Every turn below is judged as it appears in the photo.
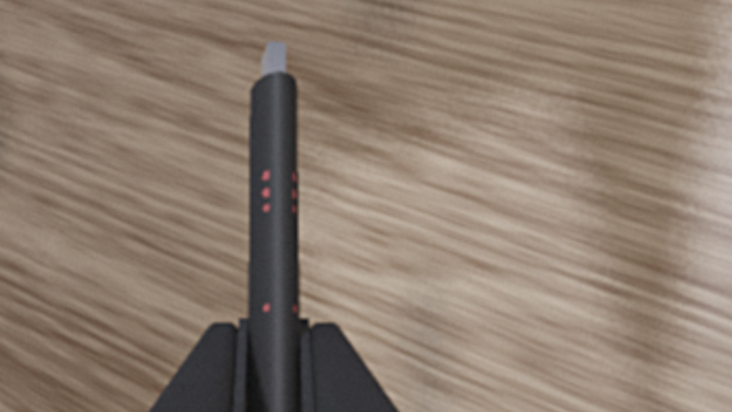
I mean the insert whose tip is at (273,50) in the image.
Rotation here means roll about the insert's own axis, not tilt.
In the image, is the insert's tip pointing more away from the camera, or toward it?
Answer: Away

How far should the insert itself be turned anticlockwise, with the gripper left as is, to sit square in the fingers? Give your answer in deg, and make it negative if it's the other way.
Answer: +10
